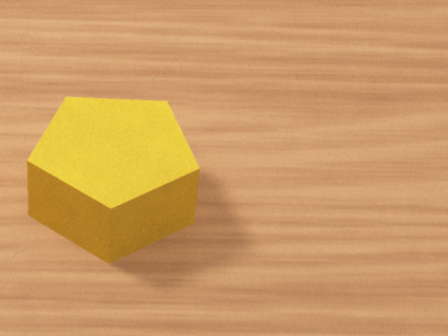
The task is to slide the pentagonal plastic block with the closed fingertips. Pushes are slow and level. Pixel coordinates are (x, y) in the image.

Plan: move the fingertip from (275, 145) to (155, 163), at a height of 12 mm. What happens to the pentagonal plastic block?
It slides along with almost no turn.
